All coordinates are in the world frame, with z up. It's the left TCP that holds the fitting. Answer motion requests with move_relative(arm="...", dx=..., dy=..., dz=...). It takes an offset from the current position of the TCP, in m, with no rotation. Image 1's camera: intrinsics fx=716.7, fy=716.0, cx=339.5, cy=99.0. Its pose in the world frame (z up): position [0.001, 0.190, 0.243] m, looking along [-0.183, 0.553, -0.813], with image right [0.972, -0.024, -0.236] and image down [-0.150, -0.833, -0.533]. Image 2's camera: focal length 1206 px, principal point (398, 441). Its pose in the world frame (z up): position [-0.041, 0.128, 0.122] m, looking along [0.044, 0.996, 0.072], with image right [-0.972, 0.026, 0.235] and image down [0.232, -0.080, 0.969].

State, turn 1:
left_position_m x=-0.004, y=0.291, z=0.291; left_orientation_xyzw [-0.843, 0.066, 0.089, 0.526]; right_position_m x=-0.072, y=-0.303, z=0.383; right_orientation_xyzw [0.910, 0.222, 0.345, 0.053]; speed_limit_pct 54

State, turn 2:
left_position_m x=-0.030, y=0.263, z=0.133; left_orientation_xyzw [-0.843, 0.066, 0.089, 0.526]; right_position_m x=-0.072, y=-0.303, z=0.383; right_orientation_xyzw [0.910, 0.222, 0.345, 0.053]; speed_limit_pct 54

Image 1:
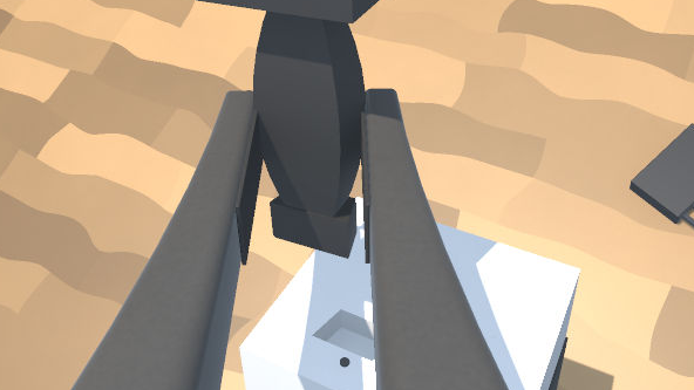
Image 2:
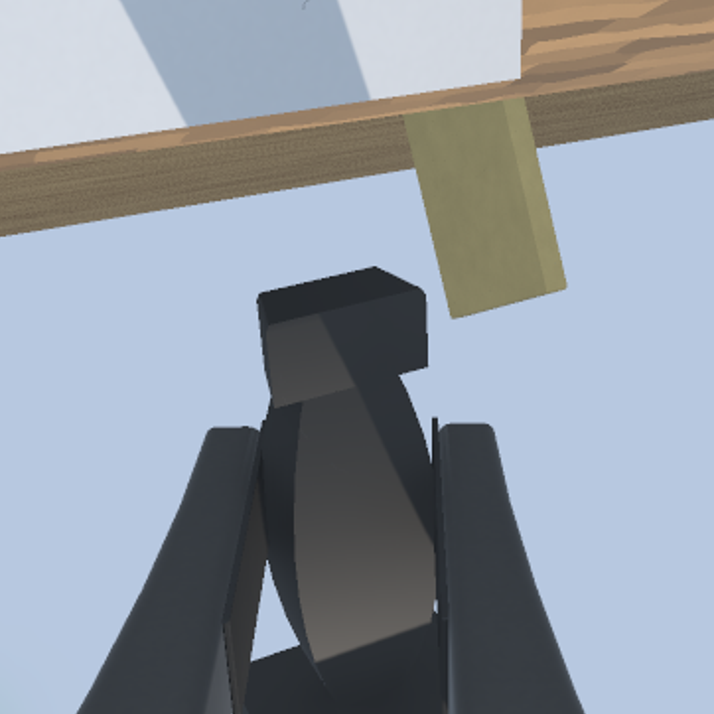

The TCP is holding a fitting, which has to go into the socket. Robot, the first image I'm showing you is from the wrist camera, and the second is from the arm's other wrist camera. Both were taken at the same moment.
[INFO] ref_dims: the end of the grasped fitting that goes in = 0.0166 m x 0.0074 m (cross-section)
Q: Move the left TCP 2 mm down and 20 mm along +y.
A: move_relative(arm="left", dx=0.000, dy=0.020, dz=-0.002)
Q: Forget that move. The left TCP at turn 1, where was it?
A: x=-0.004, y=0.291, z=0.291
